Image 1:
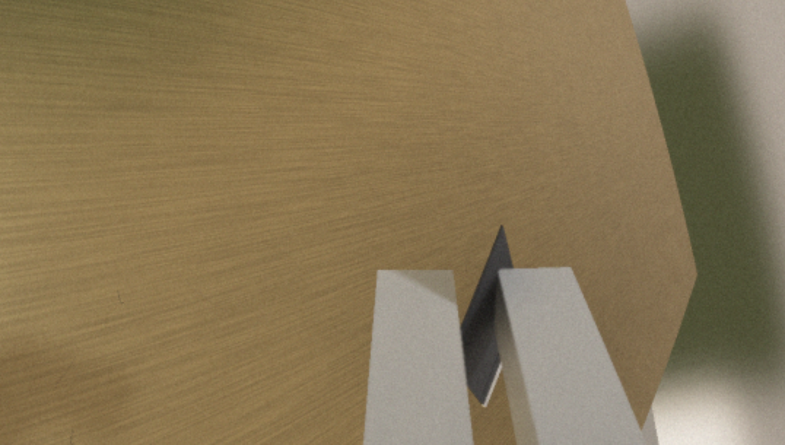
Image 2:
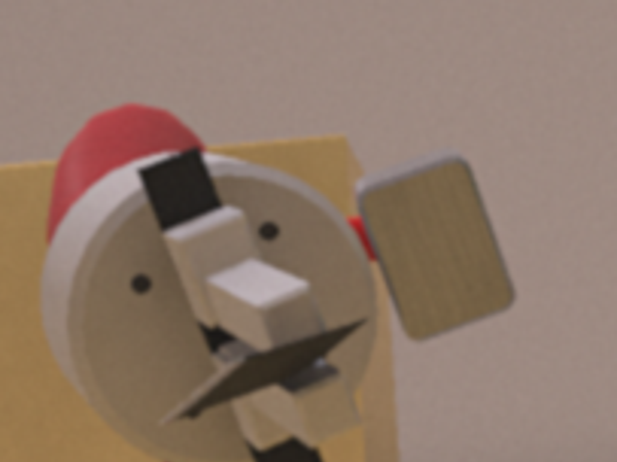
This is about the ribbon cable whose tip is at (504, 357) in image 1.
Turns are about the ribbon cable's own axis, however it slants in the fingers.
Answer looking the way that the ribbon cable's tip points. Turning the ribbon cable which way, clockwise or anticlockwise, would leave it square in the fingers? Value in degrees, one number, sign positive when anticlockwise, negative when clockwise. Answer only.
23
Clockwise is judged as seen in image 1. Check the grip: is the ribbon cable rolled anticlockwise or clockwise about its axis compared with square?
clockwise
